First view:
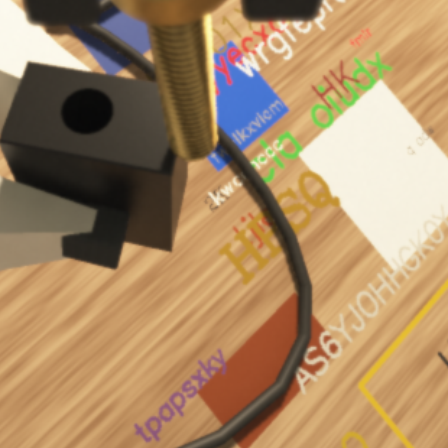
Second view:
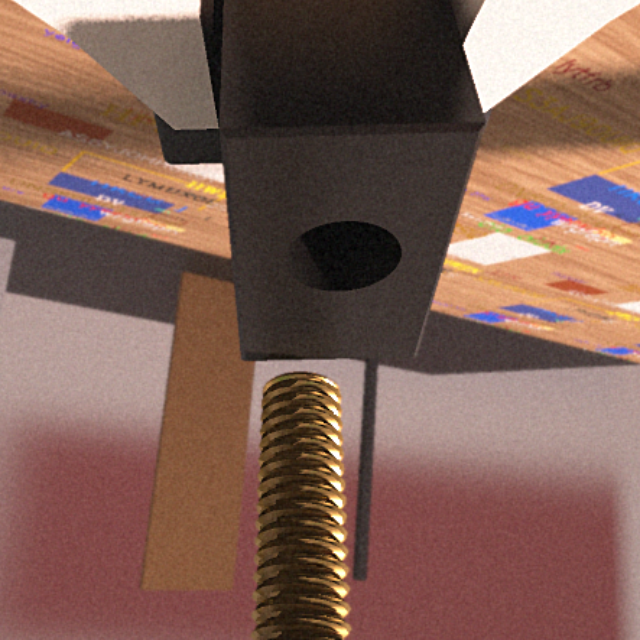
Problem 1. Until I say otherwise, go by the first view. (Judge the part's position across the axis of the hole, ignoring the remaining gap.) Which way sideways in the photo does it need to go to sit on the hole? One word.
left
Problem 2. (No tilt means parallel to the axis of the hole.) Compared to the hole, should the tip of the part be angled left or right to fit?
Left.
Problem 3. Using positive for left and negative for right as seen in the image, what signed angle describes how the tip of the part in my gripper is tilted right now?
-5°
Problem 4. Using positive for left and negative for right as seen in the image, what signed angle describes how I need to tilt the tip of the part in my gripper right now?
5°
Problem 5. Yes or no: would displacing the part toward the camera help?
No
